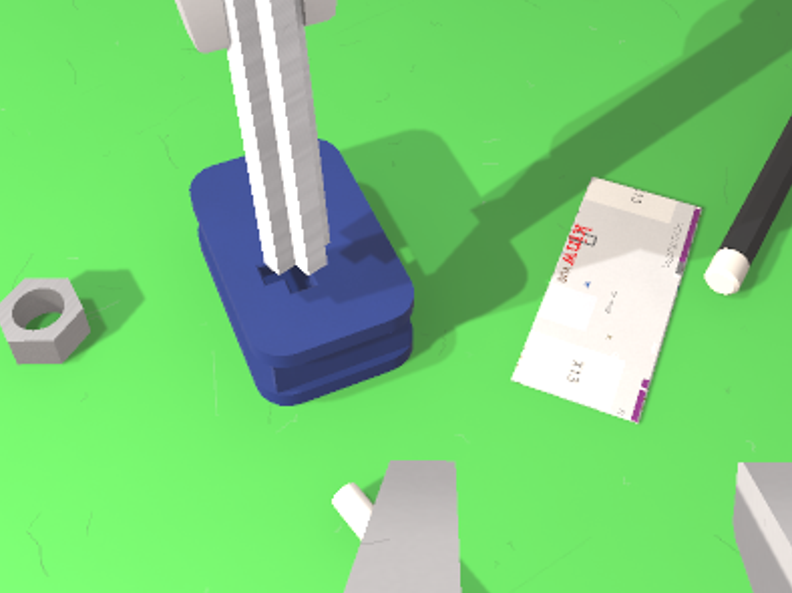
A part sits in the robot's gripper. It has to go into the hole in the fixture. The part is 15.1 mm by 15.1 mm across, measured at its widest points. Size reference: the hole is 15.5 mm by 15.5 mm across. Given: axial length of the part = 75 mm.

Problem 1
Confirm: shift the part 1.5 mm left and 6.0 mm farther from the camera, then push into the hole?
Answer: No. Tilt the part's back end 4° closer to the camera, pivoting on its tip. Turn it 18° clockwise, as seen from its back end. Then make that move, and guide it straight in.

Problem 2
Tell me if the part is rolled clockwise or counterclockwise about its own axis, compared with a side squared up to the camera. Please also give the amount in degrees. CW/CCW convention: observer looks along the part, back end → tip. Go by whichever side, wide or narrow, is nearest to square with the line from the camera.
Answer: counterclockwise, 32°

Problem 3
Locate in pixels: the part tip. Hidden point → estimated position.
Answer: [297, 252]

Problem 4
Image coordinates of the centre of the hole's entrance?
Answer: [292, 264]

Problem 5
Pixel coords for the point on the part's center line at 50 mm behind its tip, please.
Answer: [272, 83]

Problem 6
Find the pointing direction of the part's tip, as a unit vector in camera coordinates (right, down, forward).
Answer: [0.05, 0.74, 0.67]

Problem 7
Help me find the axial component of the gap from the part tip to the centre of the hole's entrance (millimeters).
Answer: 11.7 mm

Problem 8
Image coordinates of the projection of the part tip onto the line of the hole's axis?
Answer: [289, 233]

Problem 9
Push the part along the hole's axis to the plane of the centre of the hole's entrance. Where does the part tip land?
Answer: [300, 283]
